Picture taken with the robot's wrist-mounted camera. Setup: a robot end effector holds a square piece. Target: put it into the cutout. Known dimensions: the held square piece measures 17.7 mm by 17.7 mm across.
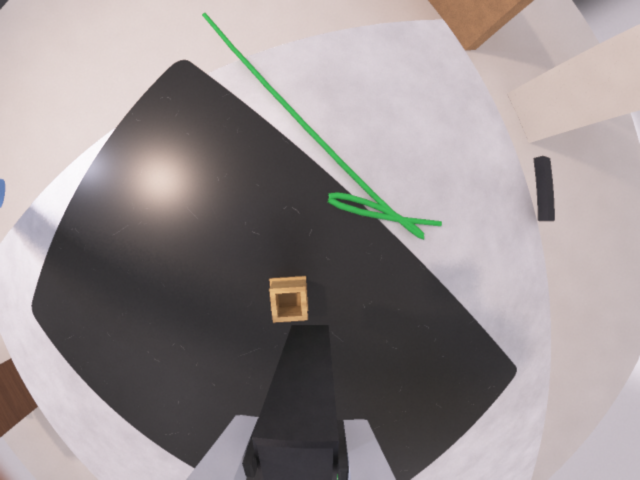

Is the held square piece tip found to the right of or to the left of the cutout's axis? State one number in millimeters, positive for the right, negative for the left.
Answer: 11
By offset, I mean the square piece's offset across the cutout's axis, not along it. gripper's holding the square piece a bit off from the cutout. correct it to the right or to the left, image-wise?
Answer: to the left
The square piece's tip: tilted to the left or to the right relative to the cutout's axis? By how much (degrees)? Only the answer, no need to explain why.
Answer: 6° right
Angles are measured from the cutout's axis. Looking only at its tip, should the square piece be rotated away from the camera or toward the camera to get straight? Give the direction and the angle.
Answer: Toward the camera, 4°
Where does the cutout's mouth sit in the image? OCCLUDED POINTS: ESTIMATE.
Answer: [288, 304]
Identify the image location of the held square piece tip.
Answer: [310, 341]
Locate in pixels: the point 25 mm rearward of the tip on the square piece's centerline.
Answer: [307, 363]
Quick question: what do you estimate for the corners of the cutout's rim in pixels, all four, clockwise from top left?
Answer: [275, 293], [300, 291], [302, 315], [277, 317]
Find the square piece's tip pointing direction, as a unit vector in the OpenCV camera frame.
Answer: [0.00, 0.02, 1.00]
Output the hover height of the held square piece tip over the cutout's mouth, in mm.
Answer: 66
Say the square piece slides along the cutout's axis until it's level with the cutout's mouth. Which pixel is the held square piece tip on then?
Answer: [303, 302]
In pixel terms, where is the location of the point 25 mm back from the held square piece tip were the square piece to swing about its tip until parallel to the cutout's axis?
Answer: [315, 366]
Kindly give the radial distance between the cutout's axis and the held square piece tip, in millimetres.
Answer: 11
